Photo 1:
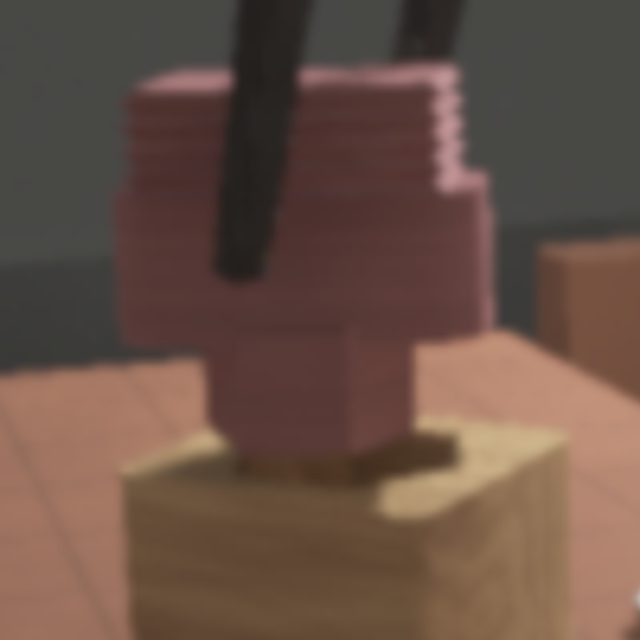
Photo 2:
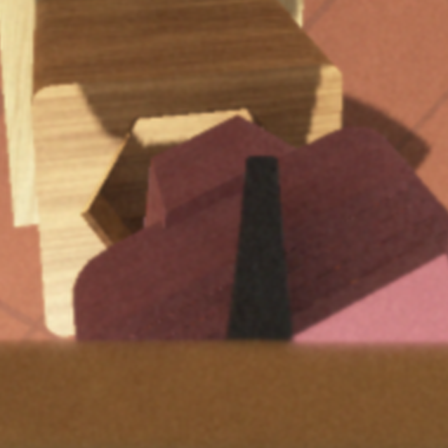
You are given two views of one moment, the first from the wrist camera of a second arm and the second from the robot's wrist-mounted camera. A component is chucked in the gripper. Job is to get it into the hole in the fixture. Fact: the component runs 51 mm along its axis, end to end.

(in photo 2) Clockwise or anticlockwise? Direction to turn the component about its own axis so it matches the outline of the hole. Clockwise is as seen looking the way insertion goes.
clockwise
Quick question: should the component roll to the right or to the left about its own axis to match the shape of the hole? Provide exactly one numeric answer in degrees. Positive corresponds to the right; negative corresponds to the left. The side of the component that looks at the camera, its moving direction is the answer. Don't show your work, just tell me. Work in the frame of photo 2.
24
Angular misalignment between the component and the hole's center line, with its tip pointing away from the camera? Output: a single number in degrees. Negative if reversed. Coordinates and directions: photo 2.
0
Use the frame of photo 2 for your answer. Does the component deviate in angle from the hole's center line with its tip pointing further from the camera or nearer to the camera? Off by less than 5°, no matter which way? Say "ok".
ok
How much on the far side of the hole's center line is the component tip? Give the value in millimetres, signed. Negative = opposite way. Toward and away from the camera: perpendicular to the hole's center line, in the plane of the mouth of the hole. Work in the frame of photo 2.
-0.6
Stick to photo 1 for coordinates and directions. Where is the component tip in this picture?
(311, 432)
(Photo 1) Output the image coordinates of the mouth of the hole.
(347, 453)
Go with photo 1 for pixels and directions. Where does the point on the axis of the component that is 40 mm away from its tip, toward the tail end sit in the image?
(297, 155)
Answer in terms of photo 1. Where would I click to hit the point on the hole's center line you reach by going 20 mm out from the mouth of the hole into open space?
(342, 317)
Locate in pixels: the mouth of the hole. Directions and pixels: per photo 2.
(195, 200)
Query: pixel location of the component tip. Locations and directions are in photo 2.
(226, 195)
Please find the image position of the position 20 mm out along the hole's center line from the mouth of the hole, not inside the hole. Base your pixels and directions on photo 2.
(217, 269)
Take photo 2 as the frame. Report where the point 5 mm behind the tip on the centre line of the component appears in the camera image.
(232, 211)
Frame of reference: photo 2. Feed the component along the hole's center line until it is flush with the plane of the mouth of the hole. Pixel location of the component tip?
(222, 186)
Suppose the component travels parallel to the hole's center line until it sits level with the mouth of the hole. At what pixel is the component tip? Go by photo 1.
(312, 453)
